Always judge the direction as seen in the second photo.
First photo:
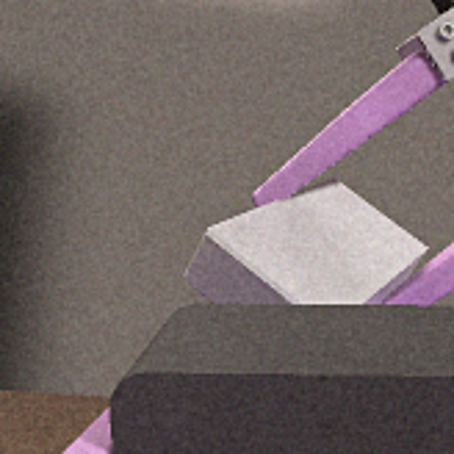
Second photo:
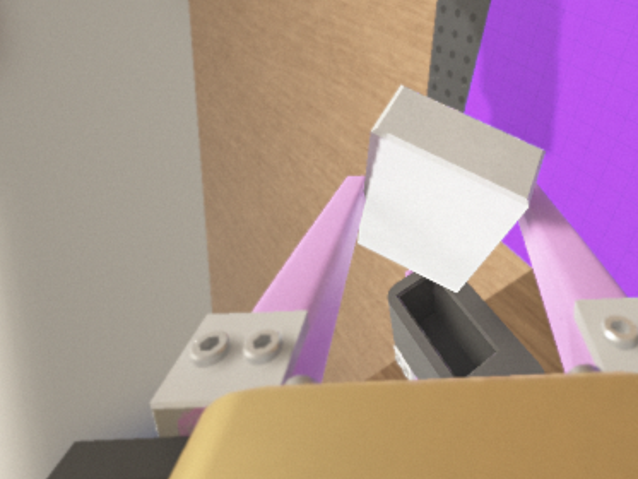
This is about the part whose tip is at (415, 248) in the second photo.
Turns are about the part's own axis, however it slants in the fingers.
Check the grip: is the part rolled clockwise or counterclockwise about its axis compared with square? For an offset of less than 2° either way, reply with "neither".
Clockwise
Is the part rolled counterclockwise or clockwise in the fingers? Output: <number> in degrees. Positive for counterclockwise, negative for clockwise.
-25
